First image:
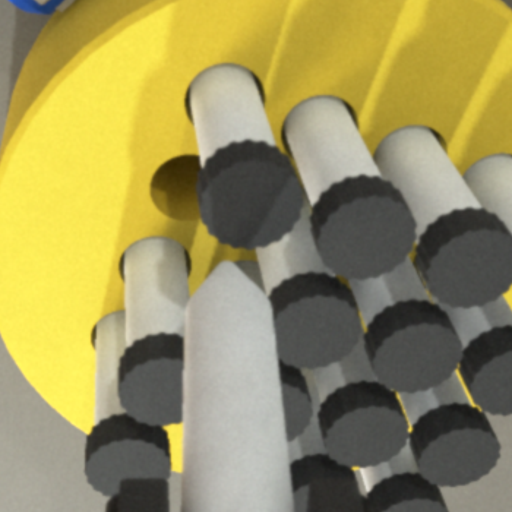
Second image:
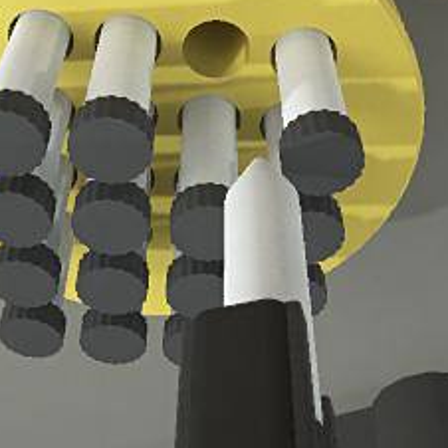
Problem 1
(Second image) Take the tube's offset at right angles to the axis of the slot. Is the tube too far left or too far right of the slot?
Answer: right
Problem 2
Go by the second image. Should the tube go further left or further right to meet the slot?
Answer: left
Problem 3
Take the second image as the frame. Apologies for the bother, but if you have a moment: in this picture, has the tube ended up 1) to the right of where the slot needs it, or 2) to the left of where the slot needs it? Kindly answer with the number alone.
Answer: 1
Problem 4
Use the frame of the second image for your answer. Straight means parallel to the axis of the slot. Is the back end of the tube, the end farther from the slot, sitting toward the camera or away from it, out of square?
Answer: Toward the camera
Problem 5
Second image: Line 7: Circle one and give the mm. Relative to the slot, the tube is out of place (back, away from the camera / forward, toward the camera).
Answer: Back, away from the camera, 1.7 mm
